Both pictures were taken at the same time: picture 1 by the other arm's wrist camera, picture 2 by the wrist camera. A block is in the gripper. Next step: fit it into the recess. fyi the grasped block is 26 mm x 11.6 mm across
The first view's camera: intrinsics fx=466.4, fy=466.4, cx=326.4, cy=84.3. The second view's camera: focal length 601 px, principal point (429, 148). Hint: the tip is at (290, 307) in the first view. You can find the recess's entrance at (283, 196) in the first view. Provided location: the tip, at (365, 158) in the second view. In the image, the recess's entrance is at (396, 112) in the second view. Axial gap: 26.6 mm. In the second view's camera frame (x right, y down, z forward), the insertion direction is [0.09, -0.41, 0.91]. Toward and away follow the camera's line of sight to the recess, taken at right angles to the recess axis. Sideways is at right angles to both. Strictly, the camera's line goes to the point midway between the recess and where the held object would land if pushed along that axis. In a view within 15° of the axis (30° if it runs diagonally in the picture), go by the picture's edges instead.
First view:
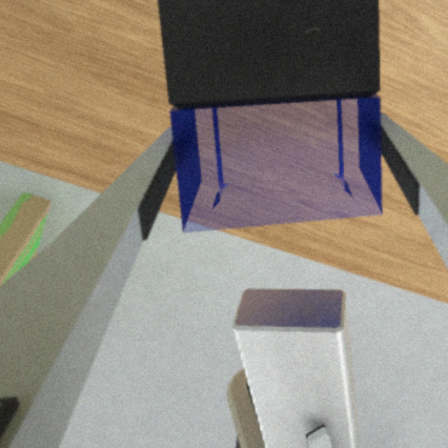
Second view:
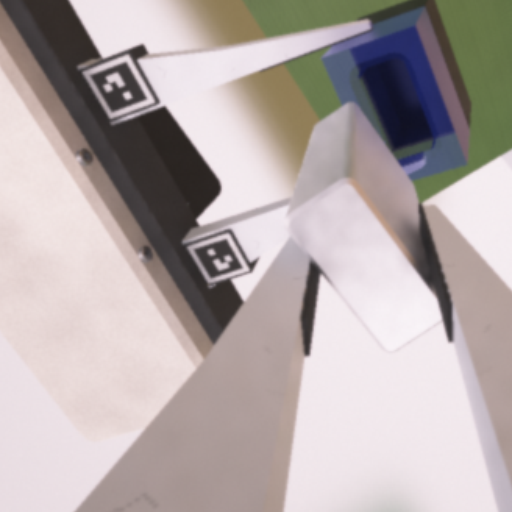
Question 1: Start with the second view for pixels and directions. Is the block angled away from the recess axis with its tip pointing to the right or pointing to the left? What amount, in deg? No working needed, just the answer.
Left, 7°

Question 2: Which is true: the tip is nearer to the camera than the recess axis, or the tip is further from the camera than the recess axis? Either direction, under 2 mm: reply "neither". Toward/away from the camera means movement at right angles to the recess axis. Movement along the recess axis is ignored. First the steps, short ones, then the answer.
The second view: tip at (365, 158), recess at (396, 112)
The first view: tip at (290, 307), recess at (283, 196)
Let g be the gap along the axis, d the offset away from the second view's camera, and s the offset to the right in the second view
s ≈ -2.9 mm
In the second view it looks 12.4 mm out along the axis: 0.38 g + 0.93 d + 0.02 s = 12.4
In the first view it looks 25.8 mm out along the axis: 0.91 g + 0.28 d - 0.31 s = 25.8
Solving: g = 26.6 mm, d = 2.5 mm
Final answer: Further

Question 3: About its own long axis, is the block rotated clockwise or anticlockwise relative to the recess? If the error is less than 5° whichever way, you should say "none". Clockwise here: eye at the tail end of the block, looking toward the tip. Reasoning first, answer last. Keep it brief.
Across its tip, its midline runs from (346, 170) to (383, 146)
Matched to the recess, that would run from (344, 166) to (385, 150)
So it's rolled about 13° anticlockwise
Final answer: Anticlockwise

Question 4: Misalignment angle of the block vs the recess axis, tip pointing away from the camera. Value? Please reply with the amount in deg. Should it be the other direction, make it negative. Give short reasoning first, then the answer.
If it were straight, the block would be seen about 27° from end-on
It's seen about 15° from end-on
Its tail end leans 27 - 15 = 12° nearer to the camera, so its tip points further from the camera
Final answer: 12

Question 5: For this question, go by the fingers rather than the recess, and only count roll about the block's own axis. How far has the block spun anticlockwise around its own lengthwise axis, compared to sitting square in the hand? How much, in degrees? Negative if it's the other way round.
31
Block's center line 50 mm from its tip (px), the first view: (312, 427)
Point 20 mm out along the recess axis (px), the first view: (287, 272)
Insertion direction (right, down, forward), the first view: [-0.04, -0.98, -0.20]
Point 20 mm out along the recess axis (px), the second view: (385, 142)
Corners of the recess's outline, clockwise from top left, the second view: (353, 73), (400, 57), (437, 150), (392, 164)
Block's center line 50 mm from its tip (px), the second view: (369, 246)
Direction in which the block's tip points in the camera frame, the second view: [-0.11, -0.25, 0.96]
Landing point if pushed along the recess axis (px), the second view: (382, 117)
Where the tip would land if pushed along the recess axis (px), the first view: (283, 203)

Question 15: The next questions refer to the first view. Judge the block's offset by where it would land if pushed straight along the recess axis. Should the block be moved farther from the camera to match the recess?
Yes

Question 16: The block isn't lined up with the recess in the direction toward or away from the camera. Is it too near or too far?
Too near
